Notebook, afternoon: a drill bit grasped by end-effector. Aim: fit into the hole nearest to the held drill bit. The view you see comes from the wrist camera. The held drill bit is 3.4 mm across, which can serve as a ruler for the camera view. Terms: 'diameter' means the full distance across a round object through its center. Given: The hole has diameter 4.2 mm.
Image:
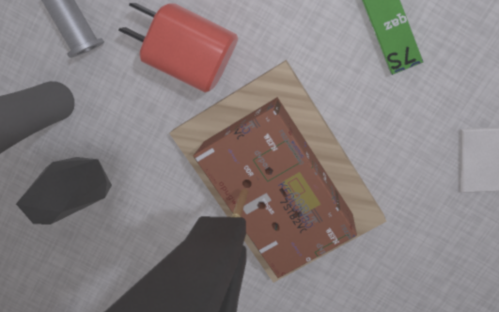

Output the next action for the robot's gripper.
It's lined up and straight, so push it straight in.
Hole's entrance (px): (246, 183)
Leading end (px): (244, 191)
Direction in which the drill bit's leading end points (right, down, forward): [0.03, -0.17, 0.98]
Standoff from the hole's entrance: 7.6 mm
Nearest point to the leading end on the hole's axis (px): (244, 191)
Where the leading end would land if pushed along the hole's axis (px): (247, 184)
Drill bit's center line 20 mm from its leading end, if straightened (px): (236, 215)
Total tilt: 0 deg
